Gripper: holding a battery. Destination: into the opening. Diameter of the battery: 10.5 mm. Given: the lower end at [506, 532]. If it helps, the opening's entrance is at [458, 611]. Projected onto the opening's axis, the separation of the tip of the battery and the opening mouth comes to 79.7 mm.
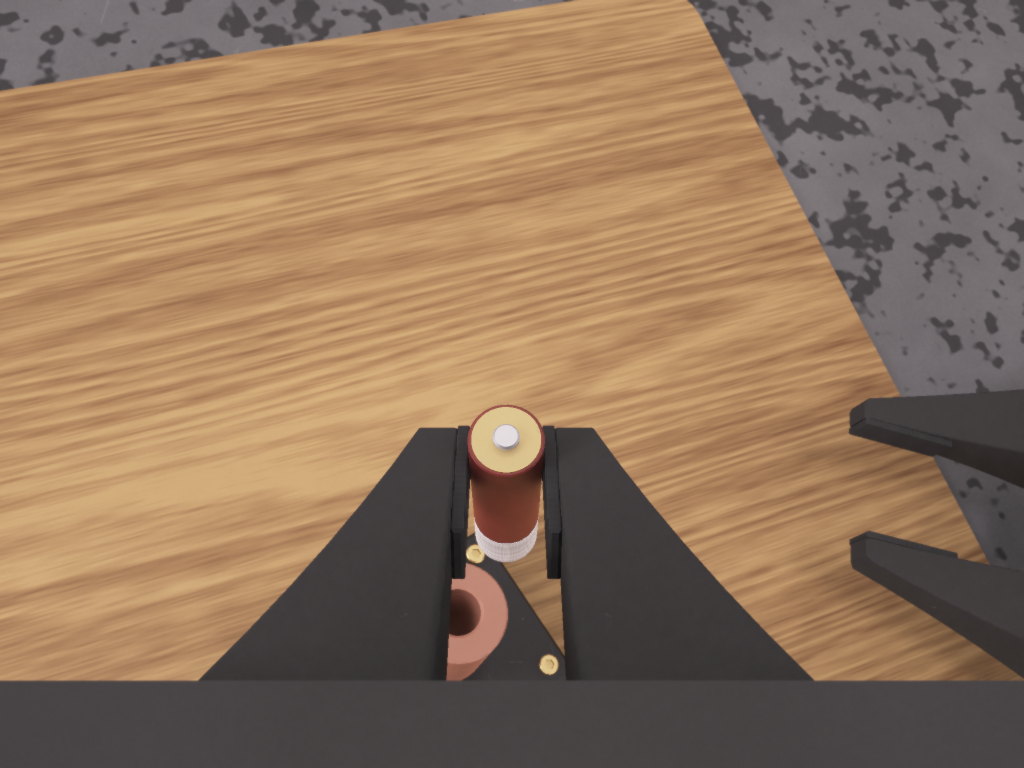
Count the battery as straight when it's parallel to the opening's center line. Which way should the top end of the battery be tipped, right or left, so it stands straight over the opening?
It should be tipped right.

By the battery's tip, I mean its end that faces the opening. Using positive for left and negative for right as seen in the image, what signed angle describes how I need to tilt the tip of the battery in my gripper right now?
10°

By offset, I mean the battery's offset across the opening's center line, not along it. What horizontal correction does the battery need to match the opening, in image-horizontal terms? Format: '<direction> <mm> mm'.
right 3.0 mm

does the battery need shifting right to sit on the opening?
yes

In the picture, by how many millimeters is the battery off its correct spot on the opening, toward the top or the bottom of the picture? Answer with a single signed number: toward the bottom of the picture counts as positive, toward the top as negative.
+4.4 mm

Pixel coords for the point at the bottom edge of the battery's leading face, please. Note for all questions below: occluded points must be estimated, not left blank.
[506, 561]

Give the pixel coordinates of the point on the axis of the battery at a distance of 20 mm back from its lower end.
[506, 495]

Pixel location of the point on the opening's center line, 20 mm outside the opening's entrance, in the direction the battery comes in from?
[470, 591]

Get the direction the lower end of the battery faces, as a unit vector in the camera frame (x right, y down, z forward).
[0.00, 0.42, 0.91]

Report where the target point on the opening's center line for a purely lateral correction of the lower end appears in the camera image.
[523, 509]

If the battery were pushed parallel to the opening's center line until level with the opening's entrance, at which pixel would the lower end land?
[445, 629]
